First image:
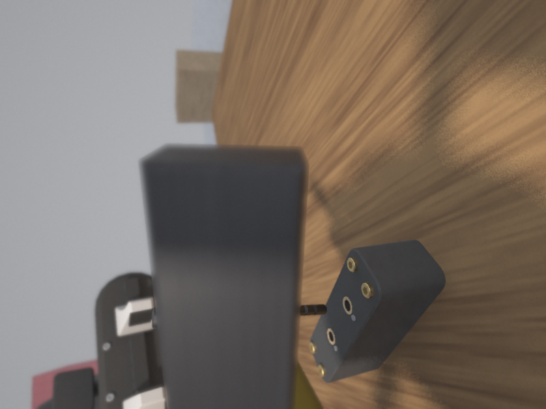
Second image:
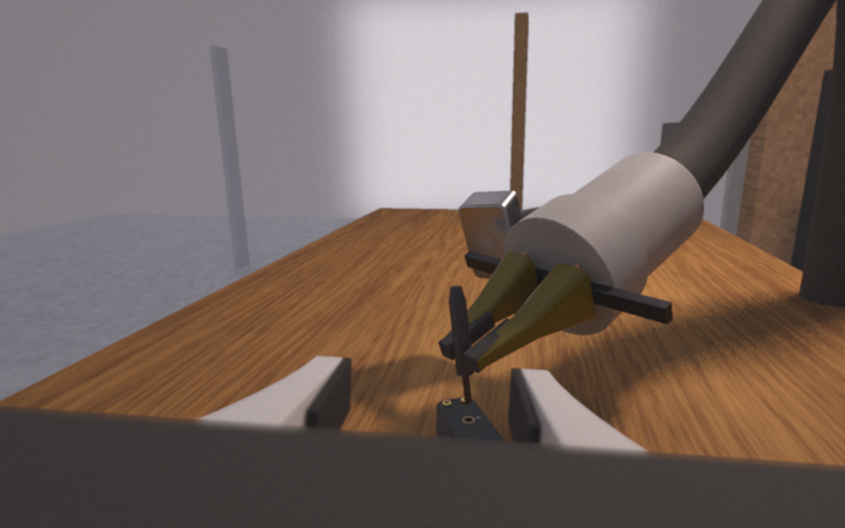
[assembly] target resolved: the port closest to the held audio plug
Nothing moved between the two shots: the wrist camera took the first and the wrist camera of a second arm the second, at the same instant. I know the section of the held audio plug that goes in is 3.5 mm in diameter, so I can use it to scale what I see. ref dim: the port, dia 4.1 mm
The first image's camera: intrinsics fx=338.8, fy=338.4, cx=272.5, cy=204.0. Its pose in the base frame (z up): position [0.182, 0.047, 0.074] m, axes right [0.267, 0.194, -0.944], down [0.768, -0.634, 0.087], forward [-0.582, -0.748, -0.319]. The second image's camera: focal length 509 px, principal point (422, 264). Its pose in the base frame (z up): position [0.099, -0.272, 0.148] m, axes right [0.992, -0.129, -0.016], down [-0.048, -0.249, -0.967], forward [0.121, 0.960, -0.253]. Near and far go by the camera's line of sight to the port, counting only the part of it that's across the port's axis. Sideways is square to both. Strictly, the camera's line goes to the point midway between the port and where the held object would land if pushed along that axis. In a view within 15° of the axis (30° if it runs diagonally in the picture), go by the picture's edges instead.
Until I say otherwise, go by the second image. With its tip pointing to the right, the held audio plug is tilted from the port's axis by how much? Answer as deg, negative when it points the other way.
6
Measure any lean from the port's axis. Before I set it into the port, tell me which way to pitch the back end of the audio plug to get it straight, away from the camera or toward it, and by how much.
Toward the camera by 9°
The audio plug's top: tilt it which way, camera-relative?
Toward the camera.
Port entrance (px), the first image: (347, 305)
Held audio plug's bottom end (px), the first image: (325, 309)
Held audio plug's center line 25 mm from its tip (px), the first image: (256, 312)
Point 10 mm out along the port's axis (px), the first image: (322, 310)
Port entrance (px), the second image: (468, 419)
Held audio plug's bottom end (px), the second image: (468, 401)
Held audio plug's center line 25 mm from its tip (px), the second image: (462, 350)
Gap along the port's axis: 9 mm
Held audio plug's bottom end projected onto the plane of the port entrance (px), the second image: (468, 418)
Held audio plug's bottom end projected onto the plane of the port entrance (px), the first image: (348, 304)
